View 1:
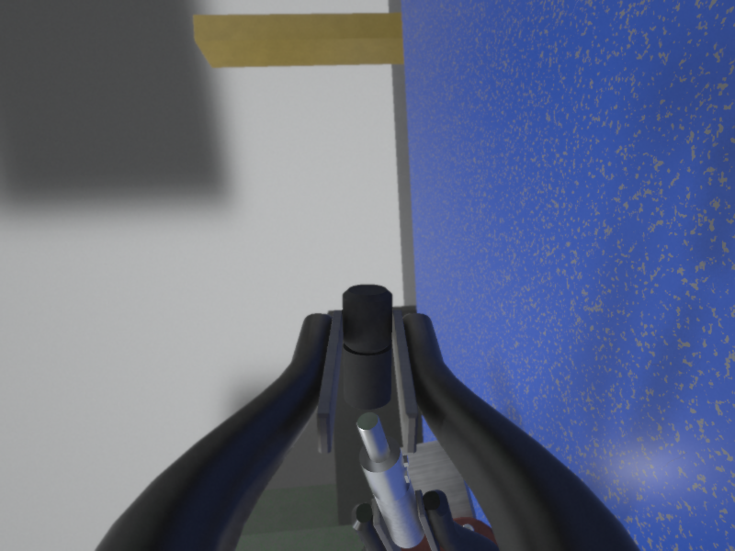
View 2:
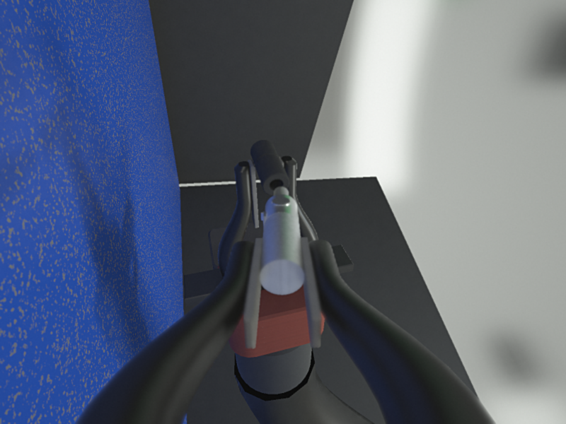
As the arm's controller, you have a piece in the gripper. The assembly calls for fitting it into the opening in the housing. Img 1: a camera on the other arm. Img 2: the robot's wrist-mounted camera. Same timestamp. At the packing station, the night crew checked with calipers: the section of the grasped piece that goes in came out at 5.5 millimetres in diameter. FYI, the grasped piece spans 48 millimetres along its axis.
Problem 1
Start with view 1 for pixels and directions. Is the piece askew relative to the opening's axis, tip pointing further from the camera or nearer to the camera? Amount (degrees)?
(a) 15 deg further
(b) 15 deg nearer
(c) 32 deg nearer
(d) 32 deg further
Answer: b
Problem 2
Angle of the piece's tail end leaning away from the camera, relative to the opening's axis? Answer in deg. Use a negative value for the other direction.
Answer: 15
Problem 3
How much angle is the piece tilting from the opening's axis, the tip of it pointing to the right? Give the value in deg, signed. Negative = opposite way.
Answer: -14
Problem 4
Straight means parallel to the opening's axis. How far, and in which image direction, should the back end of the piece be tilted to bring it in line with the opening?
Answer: 14° to the left
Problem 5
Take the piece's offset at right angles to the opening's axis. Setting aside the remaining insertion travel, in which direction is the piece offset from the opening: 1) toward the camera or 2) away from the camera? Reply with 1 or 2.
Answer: 2
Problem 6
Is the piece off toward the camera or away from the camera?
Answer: away from the camera
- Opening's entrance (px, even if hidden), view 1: (367, 397)
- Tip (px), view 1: (367, 420)
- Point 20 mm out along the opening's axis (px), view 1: (367, 470)
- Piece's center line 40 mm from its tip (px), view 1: (402, 514)
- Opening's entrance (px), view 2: (276, 185)
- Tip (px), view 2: (281, 193)
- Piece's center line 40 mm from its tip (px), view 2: (281, 258)
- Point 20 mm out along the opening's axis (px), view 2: (290, 220)
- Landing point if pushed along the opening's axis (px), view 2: (276, 181)
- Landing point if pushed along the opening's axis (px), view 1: (367, 393)
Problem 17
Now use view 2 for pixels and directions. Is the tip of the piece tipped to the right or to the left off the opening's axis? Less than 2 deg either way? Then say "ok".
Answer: Right
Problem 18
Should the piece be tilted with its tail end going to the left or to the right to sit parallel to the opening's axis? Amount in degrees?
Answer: Right, 9 deg
